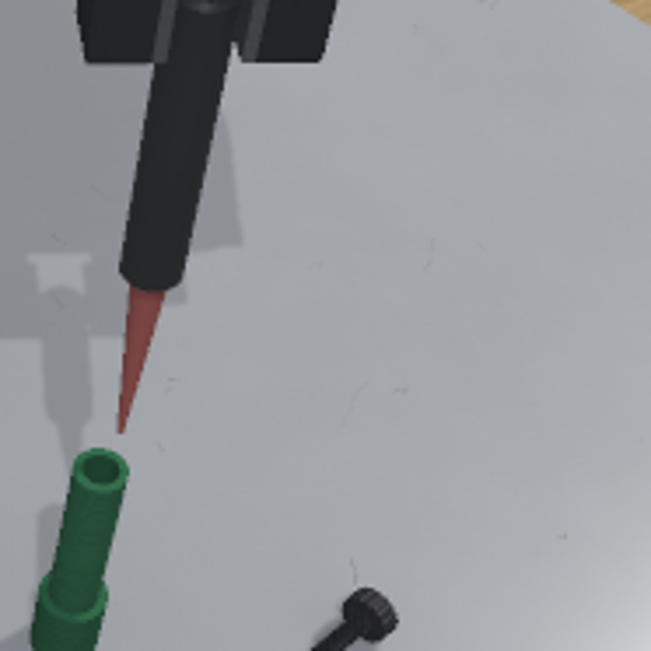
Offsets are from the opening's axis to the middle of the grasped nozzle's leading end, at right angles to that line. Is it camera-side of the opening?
No.
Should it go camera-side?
Yes.
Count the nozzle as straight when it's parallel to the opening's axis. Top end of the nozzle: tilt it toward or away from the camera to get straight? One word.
toward
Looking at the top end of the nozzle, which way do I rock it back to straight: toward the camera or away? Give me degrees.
Toward the camera, 2°
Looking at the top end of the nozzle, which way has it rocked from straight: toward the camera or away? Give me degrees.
Away from the camera, 2°
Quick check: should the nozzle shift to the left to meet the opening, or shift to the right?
It should shift to the left.
